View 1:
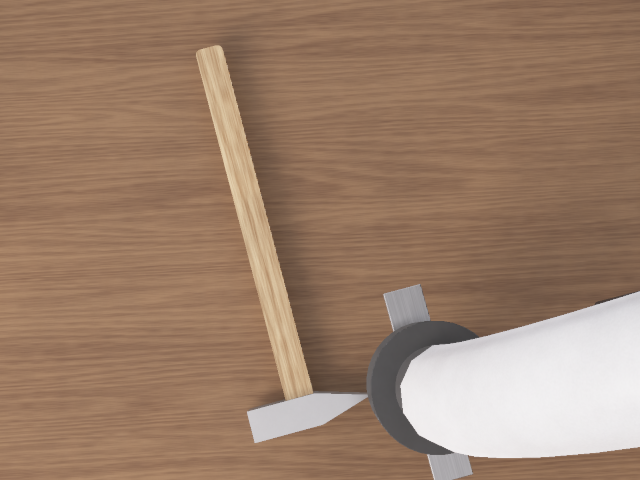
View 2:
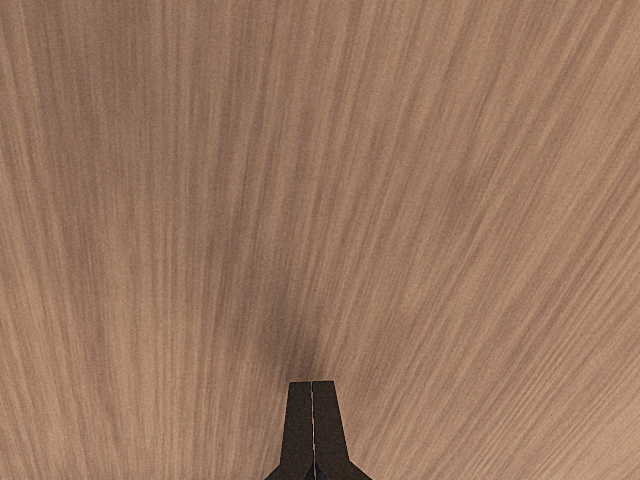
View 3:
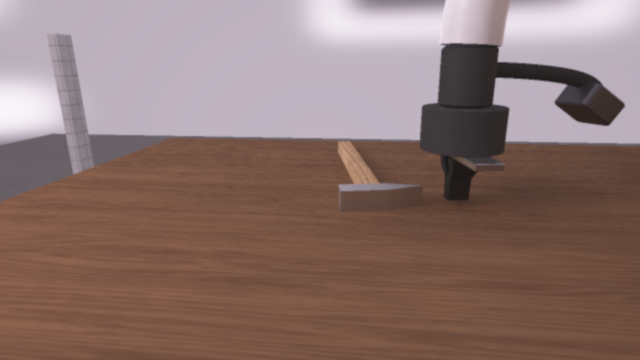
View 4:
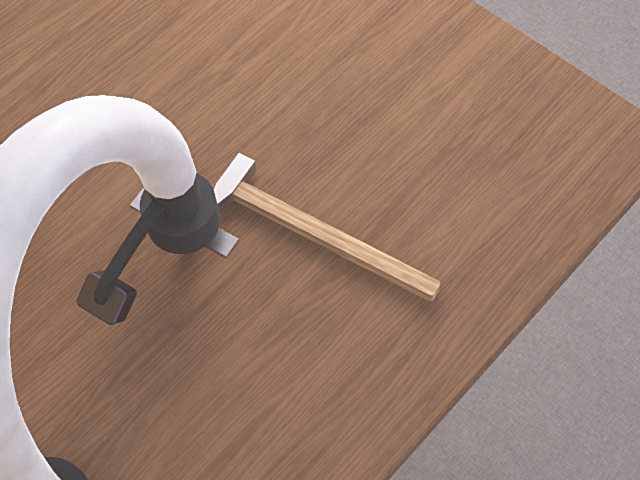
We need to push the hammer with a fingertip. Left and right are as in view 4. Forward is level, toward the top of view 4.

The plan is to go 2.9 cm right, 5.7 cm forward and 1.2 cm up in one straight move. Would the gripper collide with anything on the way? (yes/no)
yes
